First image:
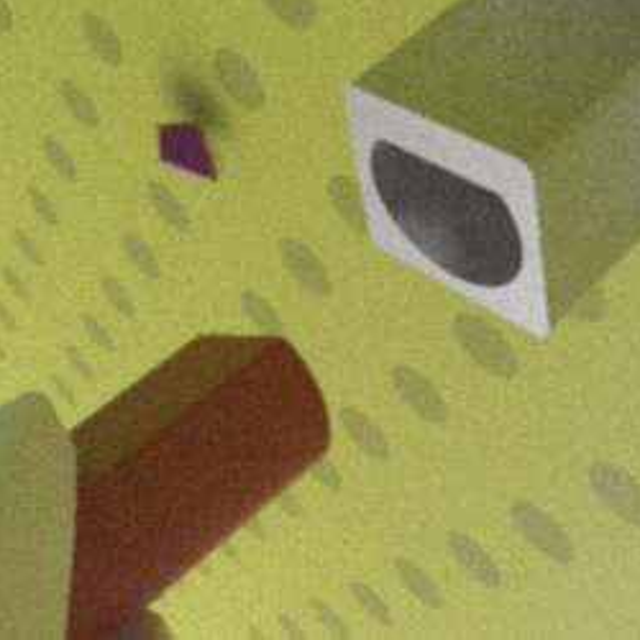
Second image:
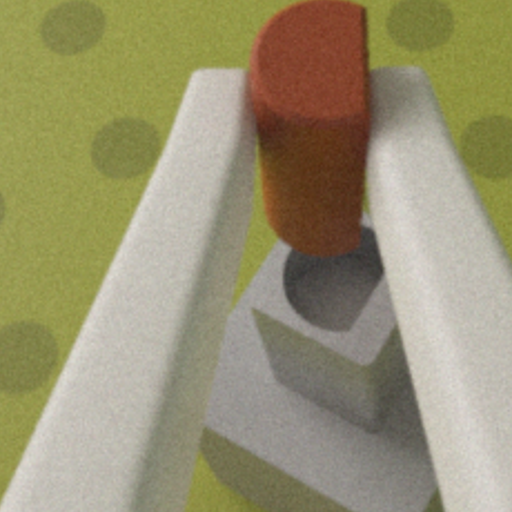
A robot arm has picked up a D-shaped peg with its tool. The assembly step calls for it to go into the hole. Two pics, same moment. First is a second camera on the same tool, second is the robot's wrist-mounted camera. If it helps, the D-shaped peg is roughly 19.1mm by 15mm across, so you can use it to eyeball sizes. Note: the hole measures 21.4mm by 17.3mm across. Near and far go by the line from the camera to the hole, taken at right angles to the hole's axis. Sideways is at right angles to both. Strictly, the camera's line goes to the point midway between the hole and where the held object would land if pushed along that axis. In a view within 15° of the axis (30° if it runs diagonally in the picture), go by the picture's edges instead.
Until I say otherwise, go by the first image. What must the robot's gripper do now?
Tilt the D-shaped peg's rear end 3° down in the image and 4° farther from the camera, pivoting on its tip. Turn it 31° clockwise, as seen from its rear end. Shift the D-shaped peg 1.0 mm up in the image. Then guide it straight in.
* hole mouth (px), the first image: (443, 208)
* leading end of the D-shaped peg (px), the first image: (268, 376)
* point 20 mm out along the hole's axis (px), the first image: (324, 313)
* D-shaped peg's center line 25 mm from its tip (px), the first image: (83, 521)
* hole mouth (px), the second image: (341, 275)
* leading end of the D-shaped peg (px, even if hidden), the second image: (323, 202)
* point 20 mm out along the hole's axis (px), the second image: (334, 228)
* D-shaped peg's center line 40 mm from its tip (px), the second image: (325, 76)
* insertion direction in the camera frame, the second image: [0.08, 0.46, 0.88]
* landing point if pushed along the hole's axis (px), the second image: (335, 275)
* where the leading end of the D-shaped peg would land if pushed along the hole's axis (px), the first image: (447, 216)
